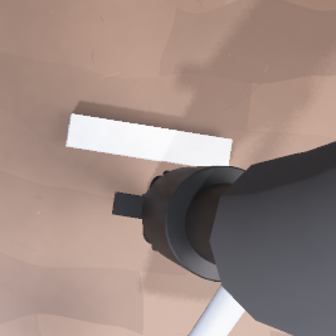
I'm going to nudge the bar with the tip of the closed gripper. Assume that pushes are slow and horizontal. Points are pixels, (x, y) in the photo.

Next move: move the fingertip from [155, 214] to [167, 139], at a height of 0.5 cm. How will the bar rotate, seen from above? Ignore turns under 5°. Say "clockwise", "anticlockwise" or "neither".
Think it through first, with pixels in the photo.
In the photo, it goes mostly up.
The center of mass is at [147, 142].
The push's line passes right of the center of mass.
Pushing up, right of the center of mass, turns it counterclockwise.
Answer: anticlockwise
